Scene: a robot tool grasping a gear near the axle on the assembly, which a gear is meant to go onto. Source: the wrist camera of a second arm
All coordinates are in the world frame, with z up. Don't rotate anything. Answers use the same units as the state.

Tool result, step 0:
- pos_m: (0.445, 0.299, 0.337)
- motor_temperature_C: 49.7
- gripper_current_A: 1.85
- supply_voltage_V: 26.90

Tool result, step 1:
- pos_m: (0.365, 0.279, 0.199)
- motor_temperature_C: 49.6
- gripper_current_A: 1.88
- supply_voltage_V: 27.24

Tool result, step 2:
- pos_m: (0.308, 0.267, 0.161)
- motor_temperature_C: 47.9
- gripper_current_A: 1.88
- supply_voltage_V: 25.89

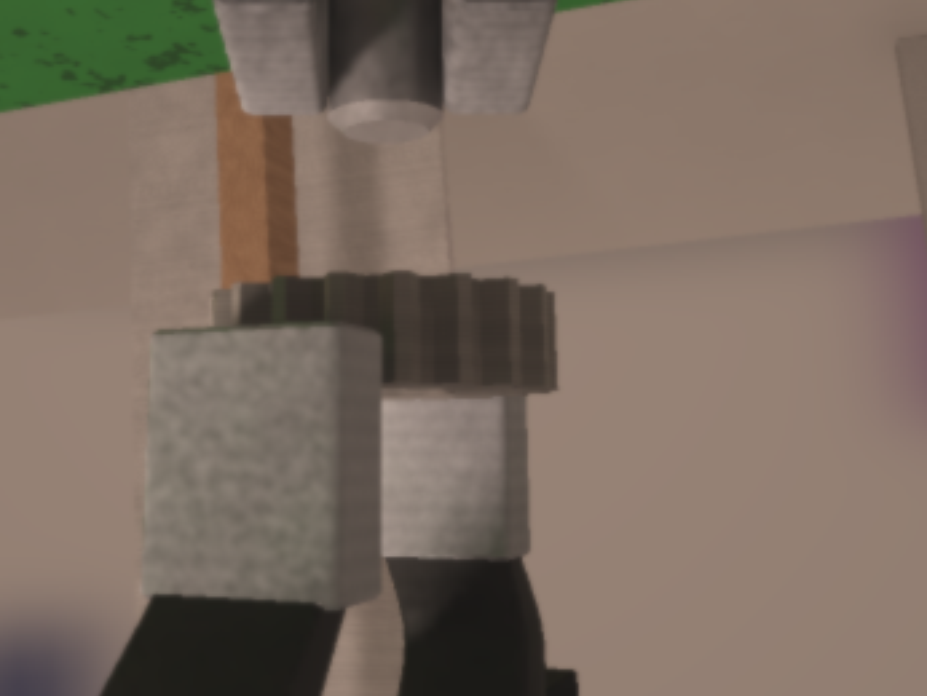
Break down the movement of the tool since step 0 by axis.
(-0.137, -0.032, -0.176)

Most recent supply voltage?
25.89 V
